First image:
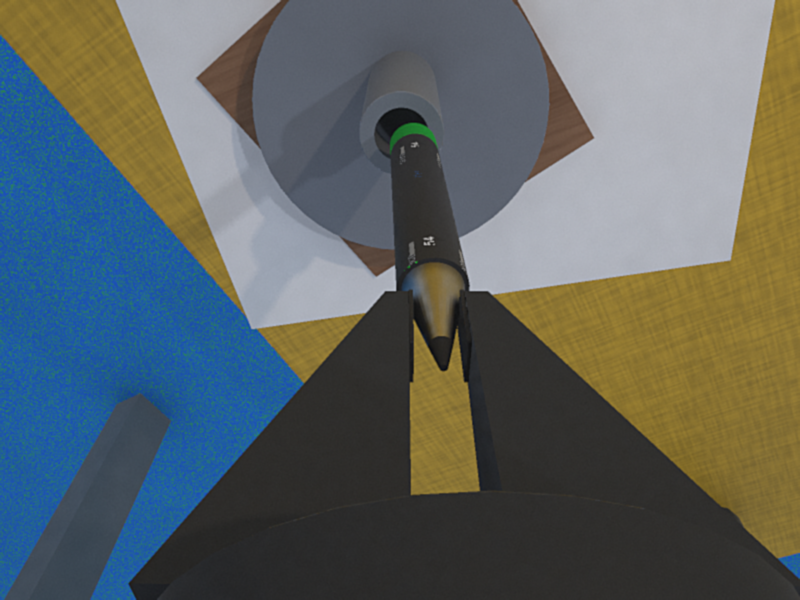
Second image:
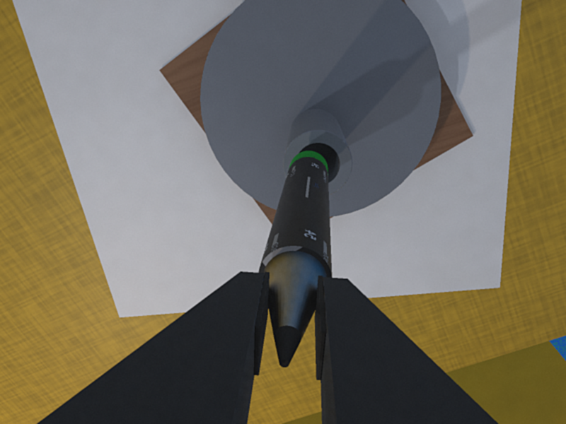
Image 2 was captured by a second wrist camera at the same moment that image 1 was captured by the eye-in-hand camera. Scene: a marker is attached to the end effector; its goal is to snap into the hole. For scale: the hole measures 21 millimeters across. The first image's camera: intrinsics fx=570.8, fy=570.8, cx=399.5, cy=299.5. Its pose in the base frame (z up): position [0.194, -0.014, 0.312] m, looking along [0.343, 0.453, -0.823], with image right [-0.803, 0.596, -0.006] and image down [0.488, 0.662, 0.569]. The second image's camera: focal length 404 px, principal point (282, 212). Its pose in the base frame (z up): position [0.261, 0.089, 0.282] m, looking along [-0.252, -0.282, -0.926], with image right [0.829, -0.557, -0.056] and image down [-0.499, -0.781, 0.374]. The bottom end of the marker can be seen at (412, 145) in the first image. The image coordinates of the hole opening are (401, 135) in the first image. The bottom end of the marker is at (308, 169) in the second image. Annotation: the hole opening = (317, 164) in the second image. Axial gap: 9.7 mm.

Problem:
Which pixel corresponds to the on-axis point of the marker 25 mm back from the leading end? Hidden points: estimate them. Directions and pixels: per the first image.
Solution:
(416, 171)
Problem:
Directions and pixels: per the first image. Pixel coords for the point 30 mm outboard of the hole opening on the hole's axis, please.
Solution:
(401, 164)
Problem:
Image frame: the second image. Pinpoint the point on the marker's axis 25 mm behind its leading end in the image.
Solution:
(306, 186)
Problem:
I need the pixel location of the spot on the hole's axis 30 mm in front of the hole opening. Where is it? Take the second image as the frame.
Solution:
(319, 184)
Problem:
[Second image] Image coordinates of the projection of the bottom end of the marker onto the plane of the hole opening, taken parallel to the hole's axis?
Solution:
(308, 163)
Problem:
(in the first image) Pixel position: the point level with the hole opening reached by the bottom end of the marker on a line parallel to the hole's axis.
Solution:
(412, 136)
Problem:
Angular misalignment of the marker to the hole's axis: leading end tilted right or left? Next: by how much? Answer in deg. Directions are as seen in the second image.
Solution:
2° right
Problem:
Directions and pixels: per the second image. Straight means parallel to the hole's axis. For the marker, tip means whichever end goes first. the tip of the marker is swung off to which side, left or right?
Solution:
right
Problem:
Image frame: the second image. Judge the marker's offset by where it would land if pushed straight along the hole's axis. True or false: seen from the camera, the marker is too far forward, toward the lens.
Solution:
True
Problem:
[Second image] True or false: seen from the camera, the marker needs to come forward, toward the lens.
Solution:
False
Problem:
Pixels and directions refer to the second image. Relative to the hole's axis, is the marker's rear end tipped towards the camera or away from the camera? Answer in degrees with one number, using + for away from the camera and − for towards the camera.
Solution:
-1
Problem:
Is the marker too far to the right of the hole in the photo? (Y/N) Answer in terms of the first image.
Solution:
Y
